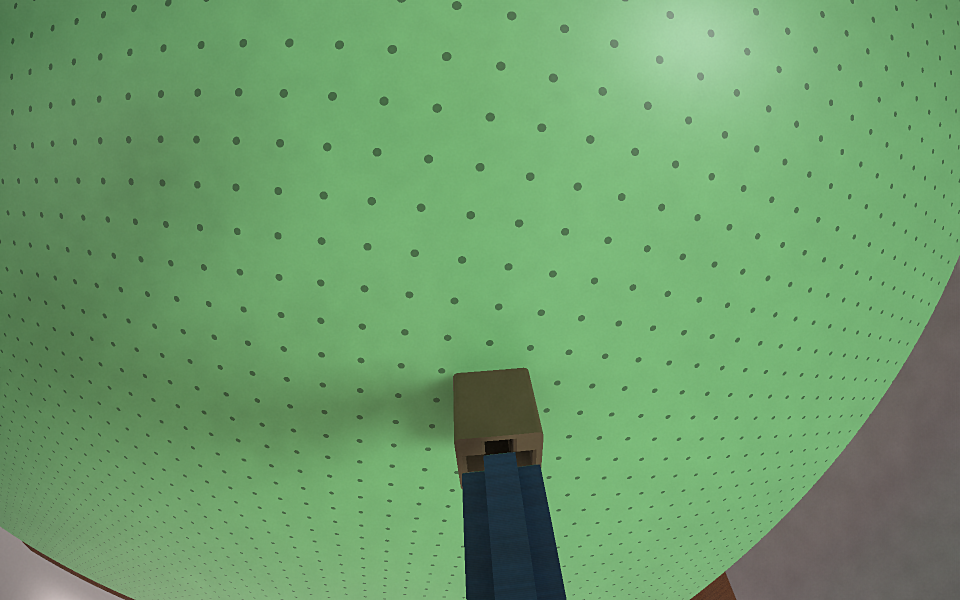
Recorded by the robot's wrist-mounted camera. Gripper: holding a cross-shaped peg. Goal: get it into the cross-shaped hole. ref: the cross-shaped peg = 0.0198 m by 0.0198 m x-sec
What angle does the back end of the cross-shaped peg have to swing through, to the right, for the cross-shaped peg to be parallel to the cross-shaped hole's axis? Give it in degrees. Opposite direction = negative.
+0.2
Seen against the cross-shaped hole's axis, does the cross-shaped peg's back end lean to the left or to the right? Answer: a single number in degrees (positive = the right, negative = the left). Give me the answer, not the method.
-0.2
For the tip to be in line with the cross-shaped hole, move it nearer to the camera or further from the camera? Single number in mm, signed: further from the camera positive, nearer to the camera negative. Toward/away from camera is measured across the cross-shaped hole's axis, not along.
+15.5
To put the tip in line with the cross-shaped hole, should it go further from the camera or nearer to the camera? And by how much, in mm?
Further, 15.5 mm
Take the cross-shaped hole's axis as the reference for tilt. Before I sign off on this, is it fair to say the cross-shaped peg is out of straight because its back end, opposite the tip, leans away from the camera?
No
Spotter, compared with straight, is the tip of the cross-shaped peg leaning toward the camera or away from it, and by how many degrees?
Away from the camera, 1.7°
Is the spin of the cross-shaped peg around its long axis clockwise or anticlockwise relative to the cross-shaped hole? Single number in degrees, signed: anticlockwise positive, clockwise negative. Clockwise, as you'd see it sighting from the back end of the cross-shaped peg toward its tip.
+2.9
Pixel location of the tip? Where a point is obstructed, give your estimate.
(501, 475)
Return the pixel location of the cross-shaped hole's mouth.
(499, 463)
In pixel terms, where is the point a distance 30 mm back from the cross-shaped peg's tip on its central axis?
(513, 579)
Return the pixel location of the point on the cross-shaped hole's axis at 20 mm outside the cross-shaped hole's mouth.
(506, 517)
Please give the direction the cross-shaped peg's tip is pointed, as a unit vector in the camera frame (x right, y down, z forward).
[-0.05, -0.49, 0.87]
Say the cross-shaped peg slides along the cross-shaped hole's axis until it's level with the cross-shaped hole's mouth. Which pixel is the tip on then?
(496, 430)
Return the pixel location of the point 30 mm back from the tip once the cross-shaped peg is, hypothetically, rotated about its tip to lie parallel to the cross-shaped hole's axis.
(514, 580)
